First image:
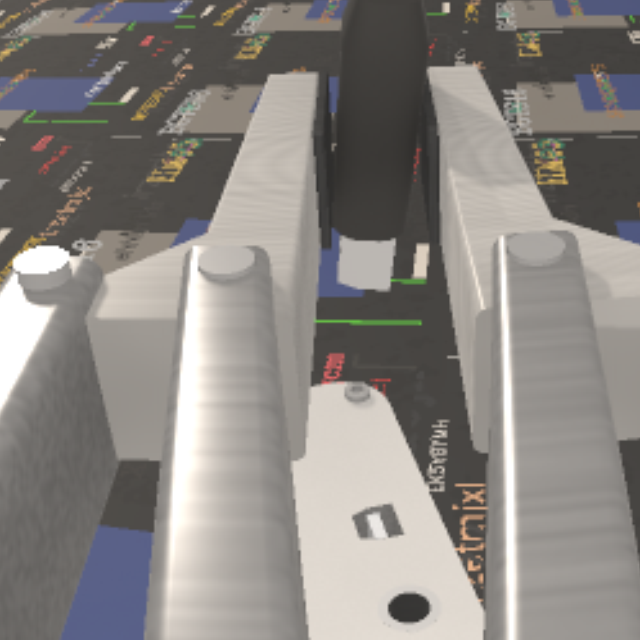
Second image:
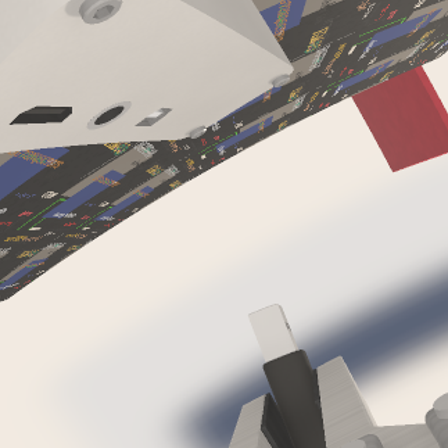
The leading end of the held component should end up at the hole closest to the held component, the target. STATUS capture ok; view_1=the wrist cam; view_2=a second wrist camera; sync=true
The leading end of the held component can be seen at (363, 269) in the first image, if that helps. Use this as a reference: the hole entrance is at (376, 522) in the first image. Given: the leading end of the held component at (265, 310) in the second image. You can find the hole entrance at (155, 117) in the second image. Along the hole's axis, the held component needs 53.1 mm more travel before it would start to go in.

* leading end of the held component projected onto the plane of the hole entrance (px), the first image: (377, 523)
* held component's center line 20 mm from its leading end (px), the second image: (295, 388)
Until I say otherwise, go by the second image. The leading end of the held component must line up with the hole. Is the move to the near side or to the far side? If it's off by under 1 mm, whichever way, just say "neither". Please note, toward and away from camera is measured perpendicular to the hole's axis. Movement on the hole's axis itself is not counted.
neither
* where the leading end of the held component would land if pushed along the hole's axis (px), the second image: (155, 117)
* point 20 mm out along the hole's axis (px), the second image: (195, 188)
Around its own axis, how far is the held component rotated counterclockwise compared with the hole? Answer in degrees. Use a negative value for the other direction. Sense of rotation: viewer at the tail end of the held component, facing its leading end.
-13
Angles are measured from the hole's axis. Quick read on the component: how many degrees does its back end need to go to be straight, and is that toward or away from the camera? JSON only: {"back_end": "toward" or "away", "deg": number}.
{"back_end": "away", "deg": 17}
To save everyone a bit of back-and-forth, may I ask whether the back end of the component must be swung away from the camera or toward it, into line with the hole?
Away
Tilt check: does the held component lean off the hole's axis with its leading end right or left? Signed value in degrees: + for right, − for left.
8
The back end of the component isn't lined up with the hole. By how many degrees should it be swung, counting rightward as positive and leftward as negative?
+8°
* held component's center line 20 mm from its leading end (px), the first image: (372, 170)
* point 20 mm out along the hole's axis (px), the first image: (372, 439)
